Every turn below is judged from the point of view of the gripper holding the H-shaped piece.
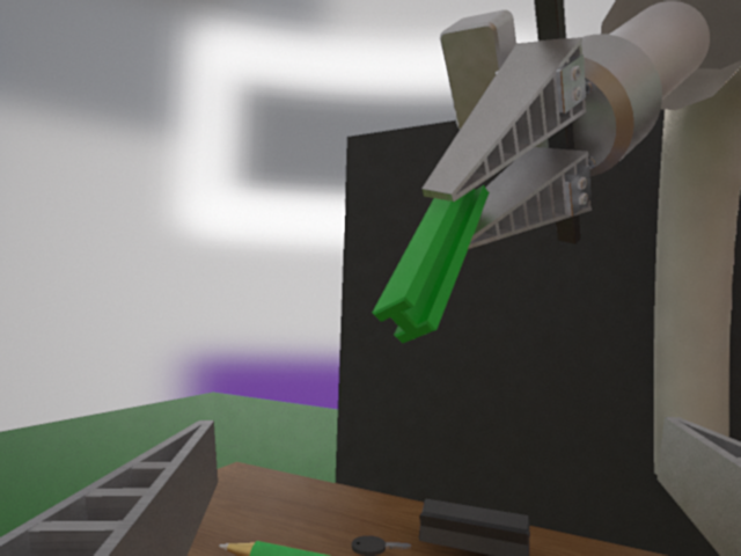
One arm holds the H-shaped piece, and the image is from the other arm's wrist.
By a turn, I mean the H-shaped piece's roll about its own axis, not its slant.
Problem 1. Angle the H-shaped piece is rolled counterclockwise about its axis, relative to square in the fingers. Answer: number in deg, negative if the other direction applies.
-28
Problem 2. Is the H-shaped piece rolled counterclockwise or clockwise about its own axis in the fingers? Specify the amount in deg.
28° clockwise
